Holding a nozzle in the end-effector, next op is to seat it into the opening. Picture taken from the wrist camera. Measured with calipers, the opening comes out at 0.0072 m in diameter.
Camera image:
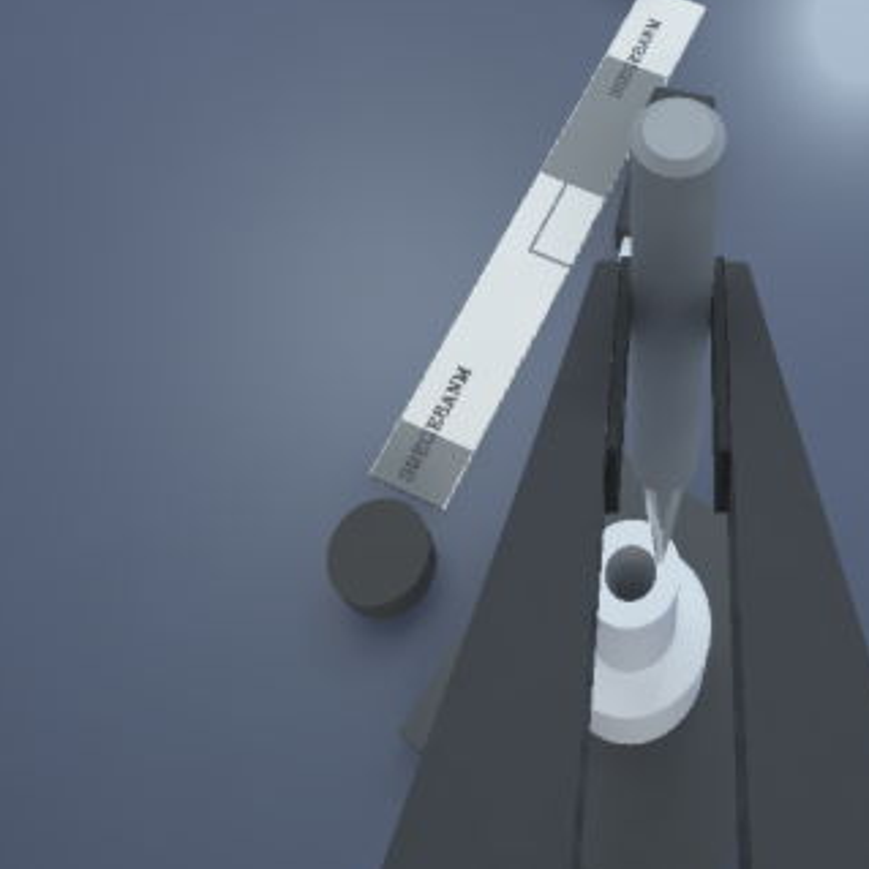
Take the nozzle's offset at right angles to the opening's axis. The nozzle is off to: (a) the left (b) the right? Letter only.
b
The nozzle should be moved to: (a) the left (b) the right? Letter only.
a
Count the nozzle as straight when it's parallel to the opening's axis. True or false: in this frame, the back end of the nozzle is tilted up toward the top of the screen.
True
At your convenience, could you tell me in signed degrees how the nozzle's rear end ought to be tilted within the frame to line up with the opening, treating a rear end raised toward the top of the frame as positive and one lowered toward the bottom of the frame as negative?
-5°
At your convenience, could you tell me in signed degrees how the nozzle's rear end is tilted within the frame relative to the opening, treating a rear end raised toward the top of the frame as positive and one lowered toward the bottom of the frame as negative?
+5°
